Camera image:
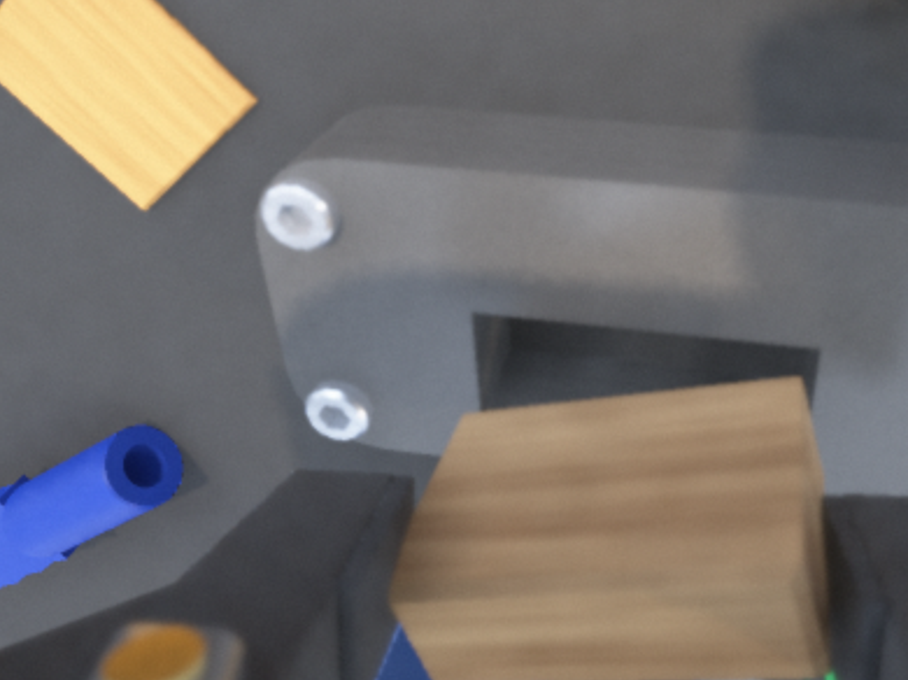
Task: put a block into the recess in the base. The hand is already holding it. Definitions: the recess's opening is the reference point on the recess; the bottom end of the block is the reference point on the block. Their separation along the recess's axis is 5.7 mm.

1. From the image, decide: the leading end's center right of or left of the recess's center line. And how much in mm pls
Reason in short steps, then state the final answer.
Leading end at [641, 437], recess at [640, 384]
Gap along the axis ≈ 5.7 mm
Pushed straight in, it lands at [650, 396]
Its miss has a component of 12.2 px right
Scale that way ≈ 10.47 px/mm
Offset = 12.2 / 10.47 = 1.2 mm
Answer: right, 1.2 mm

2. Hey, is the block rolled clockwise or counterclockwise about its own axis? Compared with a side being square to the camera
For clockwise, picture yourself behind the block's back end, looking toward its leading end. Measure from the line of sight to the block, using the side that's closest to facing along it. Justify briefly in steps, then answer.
Across its leading end, its midline runs from [496, 451] to [801, 422]
Square to the camera, that would run from [487, 400] to [799, 475]
So it's rolled about 25° counterclockwise
Answer: counterclockwise

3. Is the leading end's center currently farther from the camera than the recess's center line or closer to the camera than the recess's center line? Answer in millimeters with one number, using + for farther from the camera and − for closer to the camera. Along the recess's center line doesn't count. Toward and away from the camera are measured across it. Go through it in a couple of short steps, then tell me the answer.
Leading end at [641, 437], recess at [640, 384]
Gap along the axis ≈ 5.7 mm
Pushed straight in, it lands at [650, 396]
Its miss has a component of 9.2 px farther from the camera
Scale that way ≈ 8.04 px/mm
Offset = 9.2 / 8.04 = 1.1 mm
Answer: 1.1

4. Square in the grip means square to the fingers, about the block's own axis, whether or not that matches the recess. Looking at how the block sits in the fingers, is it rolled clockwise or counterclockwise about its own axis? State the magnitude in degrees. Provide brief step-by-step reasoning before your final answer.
Across its leading end, its midline runs from [496, 451] to [801, 422]
Square in the fingers, that would run from [487, 415] to [802, 461]
So it's rolled about 18° counterclockwise
Answer: counterclockwise, 18 degrees

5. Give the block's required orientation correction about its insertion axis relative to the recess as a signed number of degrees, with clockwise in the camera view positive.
16°

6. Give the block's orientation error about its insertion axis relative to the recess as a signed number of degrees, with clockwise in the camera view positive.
-16°

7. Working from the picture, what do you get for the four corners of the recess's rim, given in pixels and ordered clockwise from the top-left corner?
[470, 311], [821, 348], [805, 454], [480, 415]

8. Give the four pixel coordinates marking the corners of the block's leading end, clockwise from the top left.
[479, 414], [791, 379], [811, 462], [511, 487]

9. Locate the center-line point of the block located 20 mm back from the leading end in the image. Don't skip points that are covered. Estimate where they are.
[597, 633]

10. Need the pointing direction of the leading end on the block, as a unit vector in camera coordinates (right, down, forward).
[0.16, -0.48, 0.87]

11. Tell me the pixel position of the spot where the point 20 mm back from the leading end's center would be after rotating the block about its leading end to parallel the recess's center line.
[600, 635]
